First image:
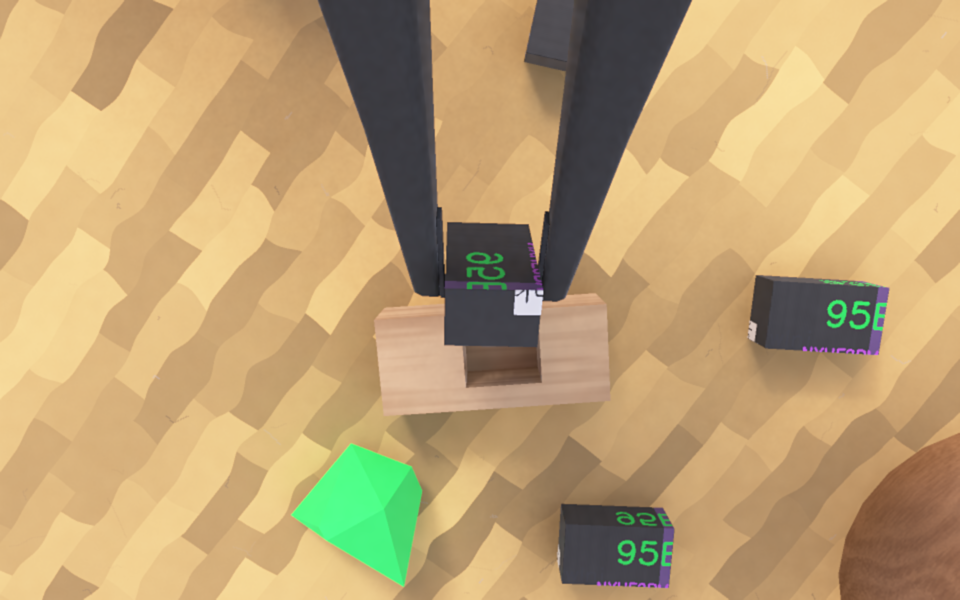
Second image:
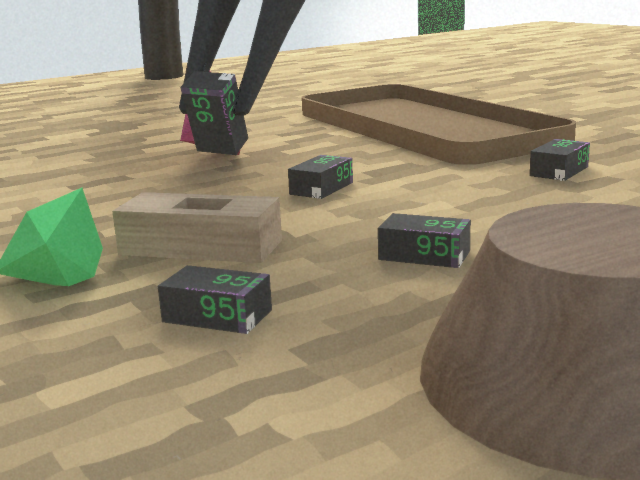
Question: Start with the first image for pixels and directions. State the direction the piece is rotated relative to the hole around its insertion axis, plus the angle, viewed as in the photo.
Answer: clockwise, 6°
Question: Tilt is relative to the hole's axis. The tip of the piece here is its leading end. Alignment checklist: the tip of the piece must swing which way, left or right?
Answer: right
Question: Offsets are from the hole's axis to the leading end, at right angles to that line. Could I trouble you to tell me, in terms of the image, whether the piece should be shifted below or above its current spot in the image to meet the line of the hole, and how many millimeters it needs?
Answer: Below, 36 mm
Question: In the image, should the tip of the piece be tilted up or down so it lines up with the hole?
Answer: down
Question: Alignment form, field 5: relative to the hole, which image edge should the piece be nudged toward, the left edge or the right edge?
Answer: Right edge
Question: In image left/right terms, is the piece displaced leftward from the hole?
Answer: Yes
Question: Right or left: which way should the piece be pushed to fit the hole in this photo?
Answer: It should be pushed to the right.
